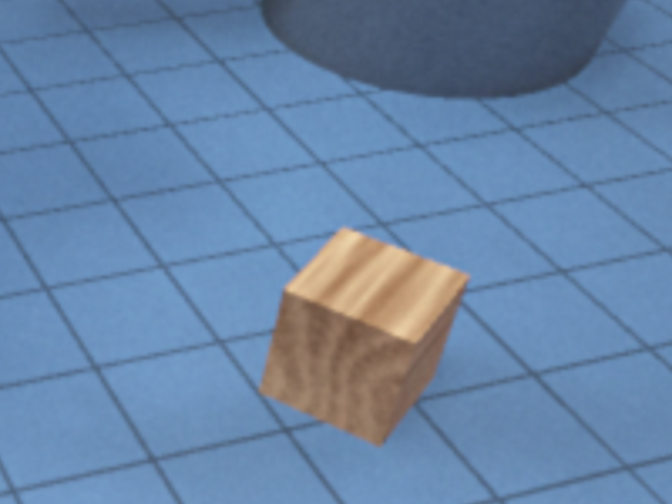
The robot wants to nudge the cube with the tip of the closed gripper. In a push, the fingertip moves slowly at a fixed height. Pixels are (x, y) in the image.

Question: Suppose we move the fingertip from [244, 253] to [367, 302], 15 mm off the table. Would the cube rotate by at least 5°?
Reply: Yes
